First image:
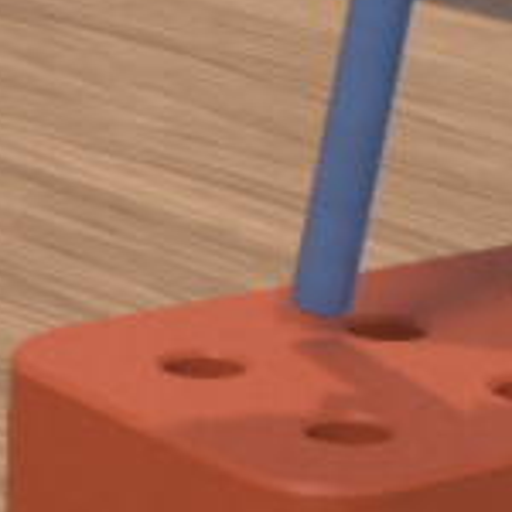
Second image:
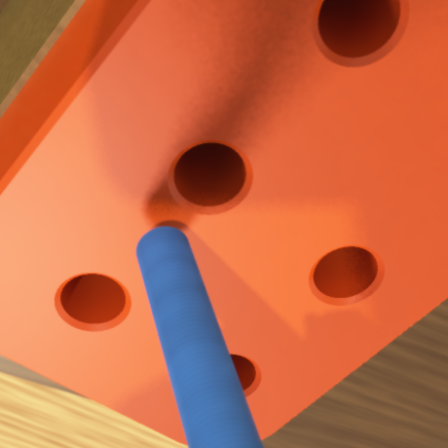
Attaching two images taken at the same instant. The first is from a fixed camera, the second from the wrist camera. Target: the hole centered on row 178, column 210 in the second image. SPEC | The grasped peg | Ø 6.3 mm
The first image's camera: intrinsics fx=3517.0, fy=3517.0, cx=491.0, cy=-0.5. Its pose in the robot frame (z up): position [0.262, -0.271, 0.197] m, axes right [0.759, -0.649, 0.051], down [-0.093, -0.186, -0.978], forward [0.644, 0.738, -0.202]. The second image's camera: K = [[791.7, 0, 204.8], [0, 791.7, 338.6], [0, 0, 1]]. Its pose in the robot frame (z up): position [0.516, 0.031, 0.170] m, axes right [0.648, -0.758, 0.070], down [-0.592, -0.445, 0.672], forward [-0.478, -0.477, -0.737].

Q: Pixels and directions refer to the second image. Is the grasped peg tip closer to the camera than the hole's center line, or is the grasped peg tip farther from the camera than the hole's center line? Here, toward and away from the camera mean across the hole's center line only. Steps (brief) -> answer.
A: The second image: tip at (161, 246), hole at (210, 178)
The first image: tip at (318, 308), hole at (386, 327)
Let g be the gap along the axis, d the offset away from the second image's camera, and s the offset to the right in the second image
s ≈ -6.3 mm
In the second image it looks 6.9 mm out along the axis: 0.52 g + 0.85 d + 0.06 s = 6.9
In the first image it looks 1.6 mm out along the axis: 0.96 g - 0.29 d - 0.03 s = 1.6
Solving: g = 3.4 mm, d = 6.5 mm
=> Farther
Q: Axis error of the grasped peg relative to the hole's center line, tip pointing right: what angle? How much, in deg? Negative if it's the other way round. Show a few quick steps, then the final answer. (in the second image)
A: Tip at (161, 246)
30 mm back along its center line: (222, 438)
If it were straight, that would be at (171, 445)
The difference has a component of 51.2 px right
At about 11.25 px/mm, that's 51.2 / 11.25 = 4.6 mm
Its rear end leans asin(4.6 / 30) = 9° that way, so its tip points left
=> -9
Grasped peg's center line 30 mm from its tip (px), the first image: (376, 24)
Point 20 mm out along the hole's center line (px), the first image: (395, 138)
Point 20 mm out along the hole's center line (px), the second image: (226, 288)
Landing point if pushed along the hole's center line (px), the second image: (161, 230)
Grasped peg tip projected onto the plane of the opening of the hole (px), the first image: (317, 340)
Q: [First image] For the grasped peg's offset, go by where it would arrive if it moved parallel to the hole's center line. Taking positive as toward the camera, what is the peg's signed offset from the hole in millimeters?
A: +5.6 mm
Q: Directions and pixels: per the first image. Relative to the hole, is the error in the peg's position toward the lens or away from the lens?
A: Toward the lens
